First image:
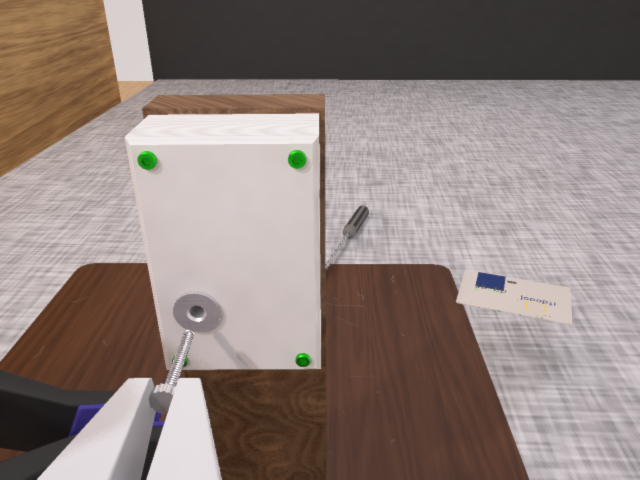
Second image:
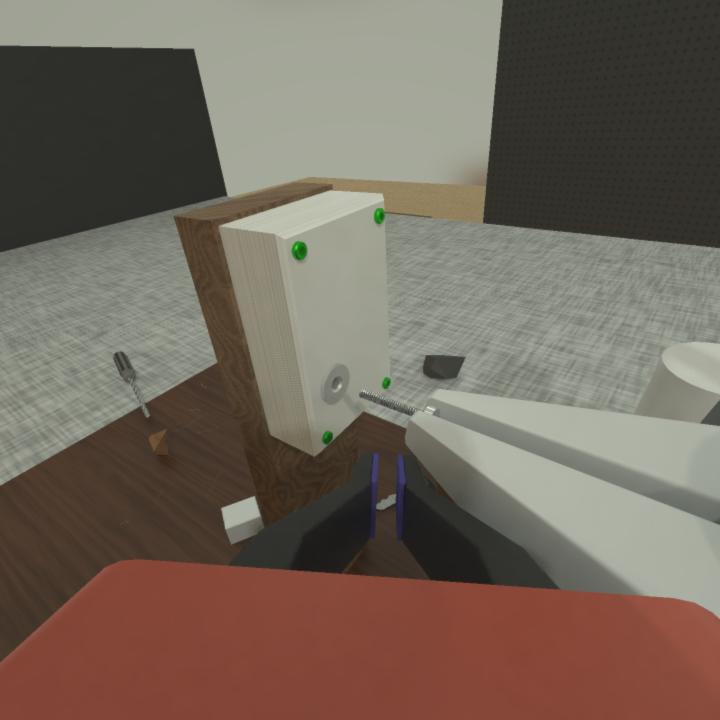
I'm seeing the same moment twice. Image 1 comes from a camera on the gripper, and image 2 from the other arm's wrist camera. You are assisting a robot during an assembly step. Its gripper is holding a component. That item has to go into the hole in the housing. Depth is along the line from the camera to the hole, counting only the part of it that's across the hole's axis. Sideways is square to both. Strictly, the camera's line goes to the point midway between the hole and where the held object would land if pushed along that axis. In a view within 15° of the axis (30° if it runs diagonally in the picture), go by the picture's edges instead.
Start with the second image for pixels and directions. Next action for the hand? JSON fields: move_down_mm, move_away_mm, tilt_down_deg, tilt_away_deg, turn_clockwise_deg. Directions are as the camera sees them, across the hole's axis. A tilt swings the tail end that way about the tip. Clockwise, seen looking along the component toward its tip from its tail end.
{"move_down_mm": 0.0, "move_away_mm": 0.0, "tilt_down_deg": 0, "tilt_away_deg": 0, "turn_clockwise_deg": 0}
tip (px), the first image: [189, 334]
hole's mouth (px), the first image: [196, 313]
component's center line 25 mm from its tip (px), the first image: [164, 399]
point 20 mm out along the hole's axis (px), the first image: [180, 358]
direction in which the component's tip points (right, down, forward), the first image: [0.01, -0.46, 0.89]
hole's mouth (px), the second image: [337, 384]
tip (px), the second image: [361, 392]
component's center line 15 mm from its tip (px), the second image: [401, 407]
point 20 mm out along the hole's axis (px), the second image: [388, 402]
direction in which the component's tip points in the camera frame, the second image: [-0.80, -0.28, 0.52]
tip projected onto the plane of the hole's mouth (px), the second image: [337, 384]
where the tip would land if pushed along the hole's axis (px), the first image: [196, 313]
